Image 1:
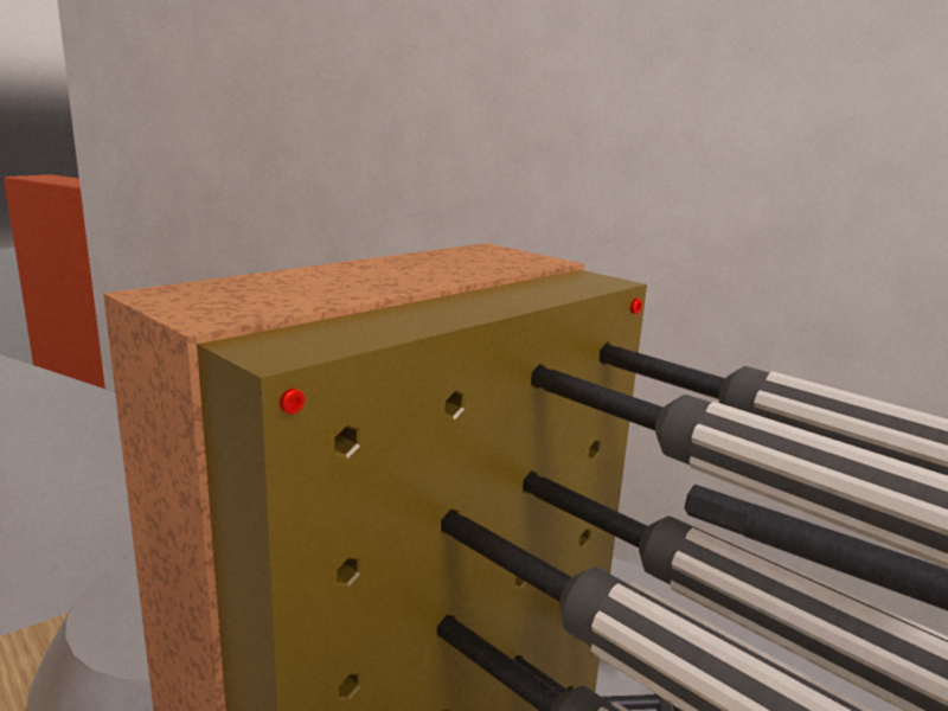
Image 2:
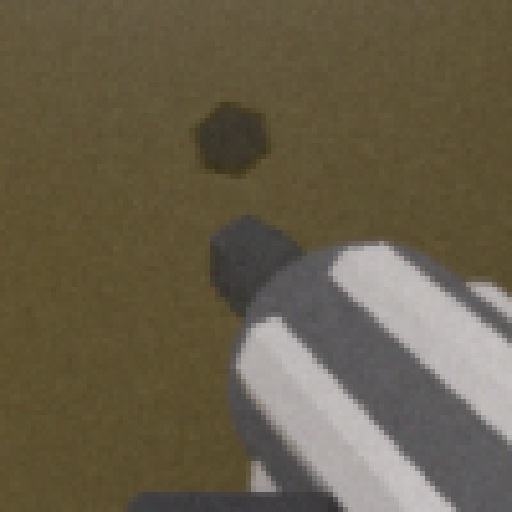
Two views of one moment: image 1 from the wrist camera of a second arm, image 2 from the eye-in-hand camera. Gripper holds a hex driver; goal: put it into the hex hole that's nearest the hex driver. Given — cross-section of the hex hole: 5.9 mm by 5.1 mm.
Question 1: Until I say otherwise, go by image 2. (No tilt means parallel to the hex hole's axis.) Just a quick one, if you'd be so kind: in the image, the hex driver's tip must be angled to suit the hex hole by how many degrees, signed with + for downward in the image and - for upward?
-2°
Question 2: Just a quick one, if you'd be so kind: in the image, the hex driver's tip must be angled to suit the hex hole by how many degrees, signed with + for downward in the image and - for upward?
-2°
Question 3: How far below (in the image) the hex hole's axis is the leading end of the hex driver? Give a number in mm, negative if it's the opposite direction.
-1
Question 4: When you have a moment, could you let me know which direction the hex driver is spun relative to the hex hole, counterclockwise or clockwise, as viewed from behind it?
Clockwise
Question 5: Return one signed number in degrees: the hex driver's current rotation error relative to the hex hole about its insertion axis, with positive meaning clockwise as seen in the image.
13
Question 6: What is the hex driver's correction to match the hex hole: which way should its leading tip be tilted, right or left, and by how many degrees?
Right, 6 degrees
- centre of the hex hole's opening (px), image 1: (455, 404)
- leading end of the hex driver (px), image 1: (689, 499)
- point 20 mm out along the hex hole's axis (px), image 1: (524, 434)
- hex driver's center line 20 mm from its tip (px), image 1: (815, 543)
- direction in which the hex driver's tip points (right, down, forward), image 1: [-0.79, -0.22, 0.57]
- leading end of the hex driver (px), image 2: (246, 256)
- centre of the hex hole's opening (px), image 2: (232, 144)
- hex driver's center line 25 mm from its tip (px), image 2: (304, 317)
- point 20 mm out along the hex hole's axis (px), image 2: (237, 184)
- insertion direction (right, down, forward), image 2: [-0.10, 0.03, 0.99]
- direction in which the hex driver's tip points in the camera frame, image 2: [-0.22, 0.06, 0.97]
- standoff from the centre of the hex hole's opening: 57 mm
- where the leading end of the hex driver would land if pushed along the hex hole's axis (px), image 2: (232, 131)
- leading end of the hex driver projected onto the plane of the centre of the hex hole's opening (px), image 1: (456, 400)
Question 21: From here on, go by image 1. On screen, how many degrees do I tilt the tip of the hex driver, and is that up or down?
4°, up
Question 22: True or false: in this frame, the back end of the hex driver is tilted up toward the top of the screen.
True
